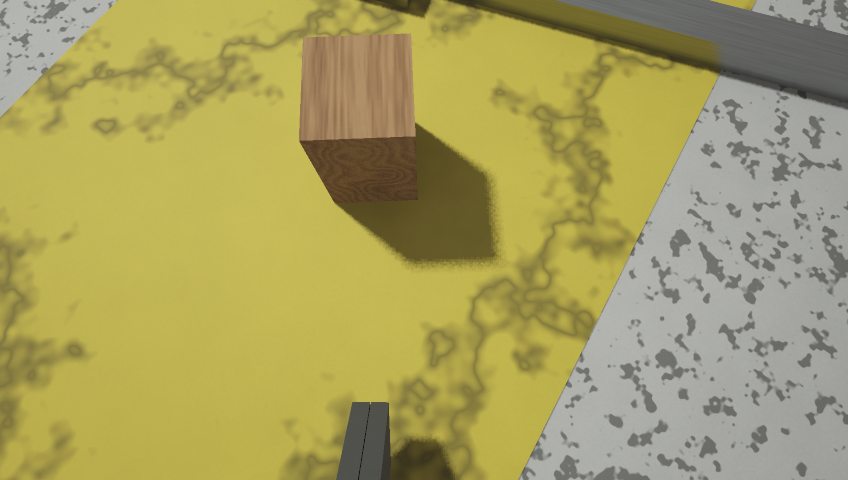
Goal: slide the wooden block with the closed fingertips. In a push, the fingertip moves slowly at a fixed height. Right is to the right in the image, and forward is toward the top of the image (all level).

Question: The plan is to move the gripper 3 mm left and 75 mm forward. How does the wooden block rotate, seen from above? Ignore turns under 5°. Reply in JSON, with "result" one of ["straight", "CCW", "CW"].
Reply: {"result": "straight"}

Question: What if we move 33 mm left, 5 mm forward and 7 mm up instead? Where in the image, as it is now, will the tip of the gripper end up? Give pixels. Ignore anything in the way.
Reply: (234, 410)

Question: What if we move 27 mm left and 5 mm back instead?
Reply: (265, 451)

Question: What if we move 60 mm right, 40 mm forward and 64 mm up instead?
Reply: (786, 177)
